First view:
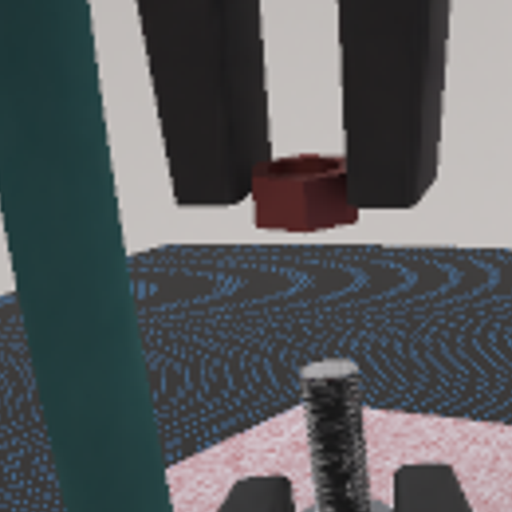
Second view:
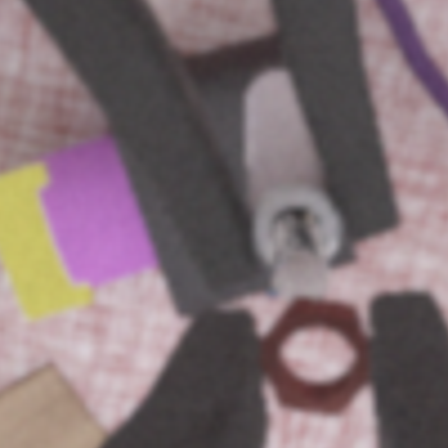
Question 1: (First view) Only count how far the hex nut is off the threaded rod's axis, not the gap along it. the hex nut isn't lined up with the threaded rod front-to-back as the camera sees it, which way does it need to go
forward, toward the camera
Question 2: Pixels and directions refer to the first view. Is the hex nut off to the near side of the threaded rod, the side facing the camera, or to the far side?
far
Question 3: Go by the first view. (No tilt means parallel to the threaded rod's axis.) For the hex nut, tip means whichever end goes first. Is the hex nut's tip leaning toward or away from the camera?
It's leaning away from the camera.
